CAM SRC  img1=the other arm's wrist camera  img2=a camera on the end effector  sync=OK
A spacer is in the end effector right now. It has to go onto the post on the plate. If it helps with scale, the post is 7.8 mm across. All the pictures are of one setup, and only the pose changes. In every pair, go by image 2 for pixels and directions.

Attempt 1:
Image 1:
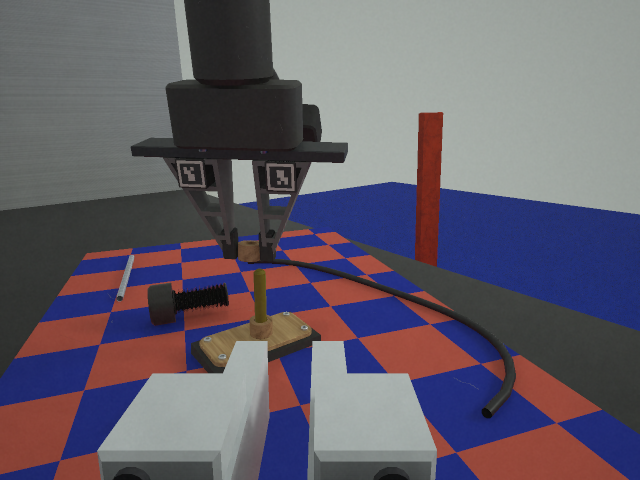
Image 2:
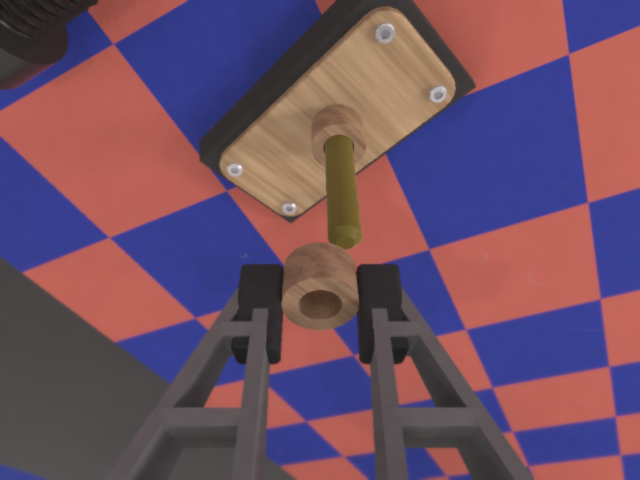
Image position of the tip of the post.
(345, 242)

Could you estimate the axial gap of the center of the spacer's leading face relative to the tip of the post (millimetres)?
7.2 mm

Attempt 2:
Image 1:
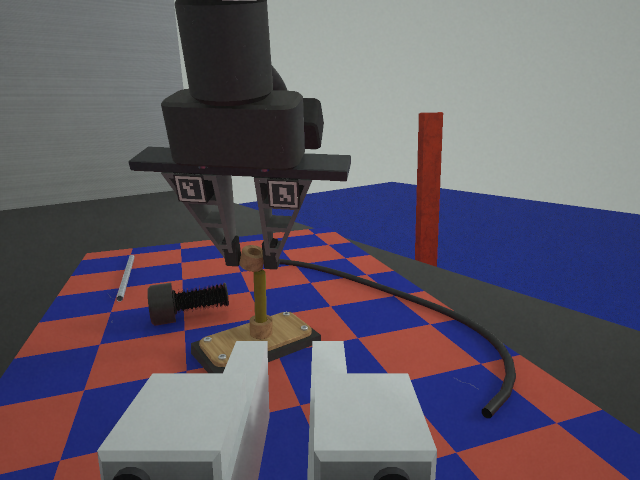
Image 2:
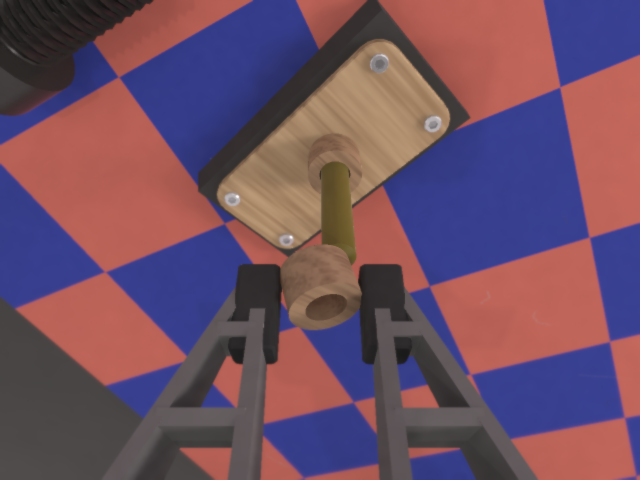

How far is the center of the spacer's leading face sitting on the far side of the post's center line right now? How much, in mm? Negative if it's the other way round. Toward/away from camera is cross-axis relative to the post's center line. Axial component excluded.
-0.7

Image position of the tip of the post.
(339, 262)

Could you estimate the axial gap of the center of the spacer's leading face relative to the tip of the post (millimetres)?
2.6 mm

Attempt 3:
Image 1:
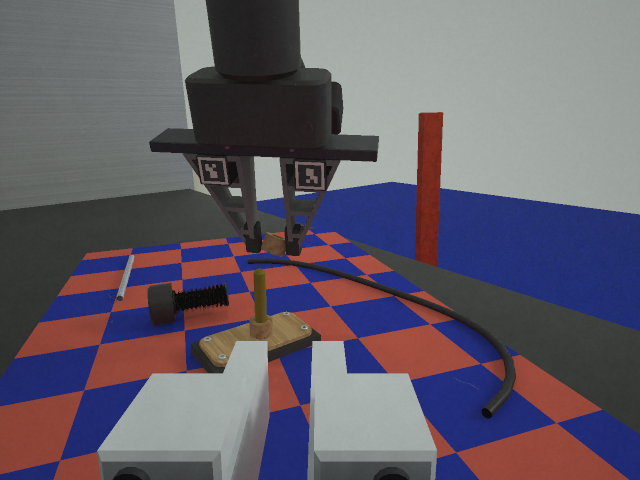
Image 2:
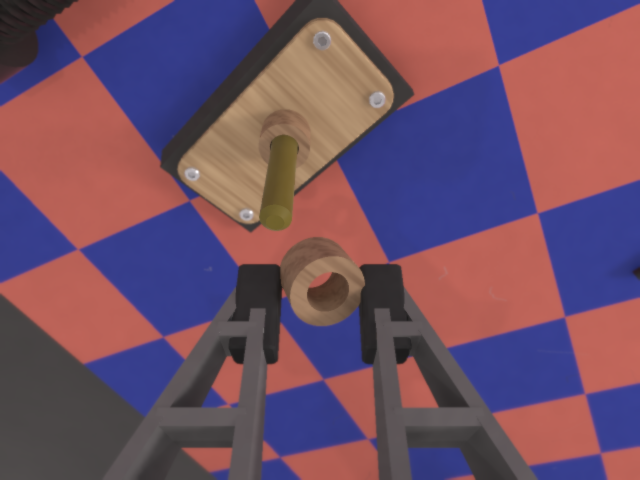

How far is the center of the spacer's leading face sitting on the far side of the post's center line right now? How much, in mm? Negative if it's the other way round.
1.4

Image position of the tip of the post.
(275, 222)

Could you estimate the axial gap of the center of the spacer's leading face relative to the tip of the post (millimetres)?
13.6 mm
